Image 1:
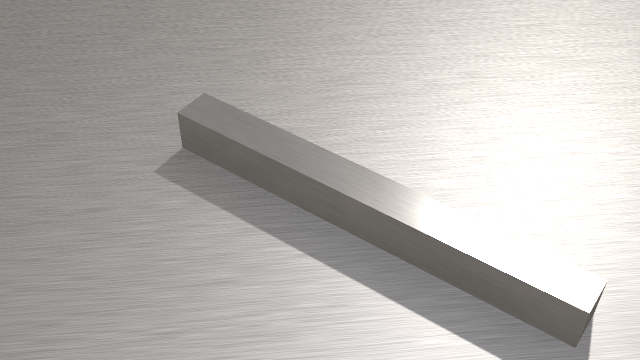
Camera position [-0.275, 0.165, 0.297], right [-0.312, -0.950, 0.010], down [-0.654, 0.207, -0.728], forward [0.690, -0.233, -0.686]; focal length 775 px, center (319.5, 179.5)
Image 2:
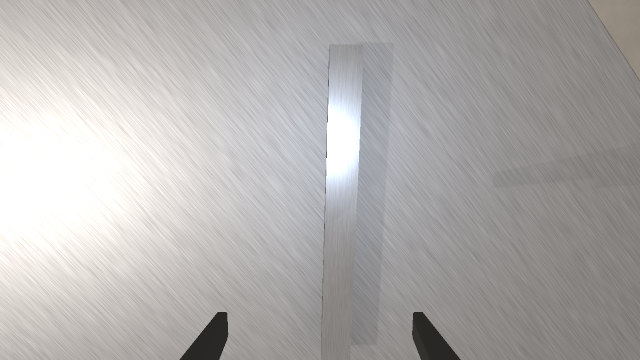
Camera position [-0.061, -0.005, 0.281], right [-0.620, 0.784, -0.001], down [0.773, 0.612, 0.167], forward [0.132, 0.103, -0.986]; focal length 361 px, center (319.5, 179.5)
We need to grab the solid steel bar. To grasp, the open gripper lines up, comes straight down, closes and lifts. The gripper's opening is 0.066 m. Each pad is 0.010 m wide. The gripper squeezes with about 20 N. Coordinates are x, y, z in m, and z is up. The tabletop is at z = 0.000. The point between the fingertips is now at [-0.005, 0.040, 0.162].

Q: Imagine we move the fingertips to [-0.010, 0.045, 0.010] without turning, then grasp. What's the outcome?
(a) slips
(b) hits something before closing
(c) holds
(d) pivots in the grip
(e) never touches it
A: c

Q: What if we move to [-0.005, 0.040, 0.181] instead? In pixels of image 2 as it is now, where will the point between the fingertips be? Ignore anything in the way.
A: [320, 357]

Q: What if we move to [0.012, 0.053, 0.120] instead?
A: [320, 316]

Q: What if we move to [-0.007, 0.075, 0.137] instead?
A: [387, 334]

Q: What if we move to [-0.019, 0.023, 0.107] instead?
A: [311, 222]

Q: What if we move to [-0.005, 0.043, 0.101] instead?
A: [325, 262]

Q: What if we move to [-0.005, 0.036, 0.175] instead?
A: [312, 339]
